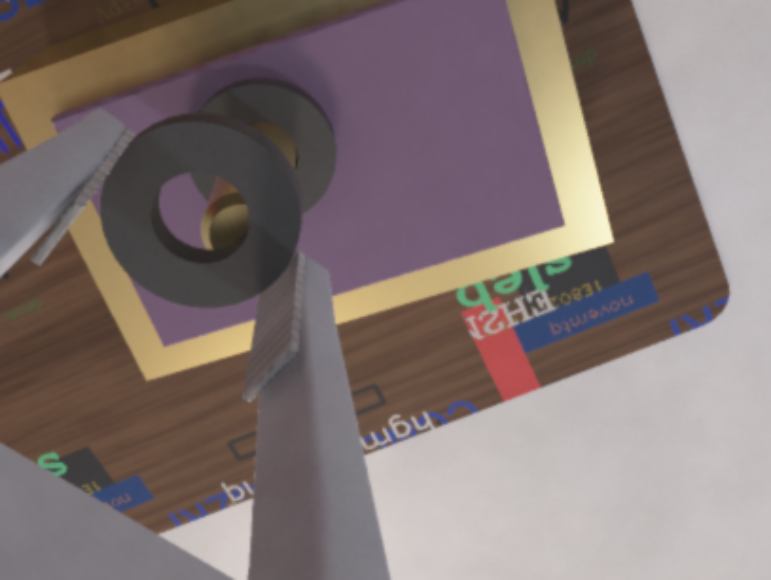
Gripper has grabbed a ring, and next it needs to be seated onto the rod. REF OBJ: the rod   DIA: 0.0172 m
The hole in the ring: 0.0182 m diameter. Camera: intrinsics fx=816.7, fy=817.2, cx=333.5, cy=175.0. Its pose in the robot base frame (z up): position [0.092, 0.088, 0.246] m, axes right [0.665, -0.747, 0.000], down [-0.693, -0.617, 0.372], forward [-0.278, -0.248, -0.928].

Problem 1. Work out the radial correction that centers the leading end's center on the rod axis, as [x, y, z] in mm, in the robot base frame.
[-1.4, -9.8, 0.0]

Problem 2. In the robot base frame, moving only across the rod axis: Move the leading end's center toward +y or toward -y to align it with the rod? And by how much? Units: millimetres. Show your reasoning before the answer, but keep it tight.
Move to the right ≈ 8.4 mm, along [0.41, -0.91, 0.00]
Move away from the viewer ≈ 5.3 mm, along [-0.91, -0.41, 0.00]
y: 8.4 × -0.91 + 5.3 × -0.41 = -9.8 mm
=> -y, 9.8 mm

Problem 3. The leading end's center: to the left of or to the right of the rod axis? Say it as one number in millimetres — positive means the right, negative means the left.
-8.4

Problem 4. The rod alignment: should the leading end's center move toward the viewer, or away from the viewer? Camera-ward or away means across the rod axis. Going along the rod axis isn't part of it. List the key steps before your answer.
Leading end at (206, 205), rod at (242, 235)
Gap along the axis ≈ 2.5 mm
Pushed straight on, it lands at (208, 200)
Its miss has a component of 24.4 px toward the viewer
Scale that way ≈ 4.62 px/mm
Offset = 24.4 / 4.62 = 5.3 mm
=> Away

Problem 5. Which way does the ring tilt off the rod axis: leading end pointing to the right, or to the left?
Right

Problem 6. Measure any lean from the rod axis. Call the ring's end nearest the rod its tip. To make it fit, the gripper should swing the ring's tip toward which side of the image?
Left

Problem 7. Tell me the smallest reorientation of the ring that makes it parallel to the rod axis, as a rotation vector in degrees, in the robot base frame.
[3, 0, 0]

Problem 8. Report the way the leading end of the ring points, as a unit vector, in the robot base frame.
[0.00, -0.05, -1.00]

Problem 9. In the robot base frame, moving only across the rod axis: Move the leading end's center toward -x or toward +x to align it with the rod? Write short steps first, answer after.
Move to the right ≈ 8.4 mm, along [0.41, -0.91, 0.00]
Move away from the viewer ≈ 5.3 mm, along [-0.91, -0.41, 0.00]
x: 8.4 × 0.41 + 5.3 × -0.91 = -1.4 mm
=> -x
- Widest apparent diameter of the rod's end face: 68 px
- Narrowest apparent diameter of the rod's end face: 60 px
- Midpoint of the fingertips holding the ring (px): (200, 216)
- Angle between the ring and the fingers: 3°
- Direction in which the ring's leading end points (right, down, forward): [0.04, -0.34, 0.94]
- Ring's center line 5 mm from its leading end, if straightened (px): (202, 216)
